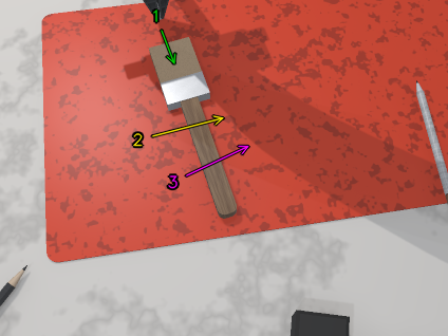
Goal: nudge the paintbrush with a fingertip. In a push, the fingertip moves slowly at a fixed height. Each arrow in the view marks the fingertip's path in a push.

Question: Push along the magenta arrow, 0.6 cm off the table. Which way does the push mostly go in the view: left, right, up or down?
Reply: right

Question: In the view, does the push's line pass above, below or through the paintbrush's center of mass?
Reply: Below it

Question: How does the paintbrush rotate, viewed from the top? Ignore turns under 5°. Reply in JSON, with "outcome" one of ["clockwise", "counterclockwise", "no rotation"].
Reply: {"outcome": "counterclockwise"}
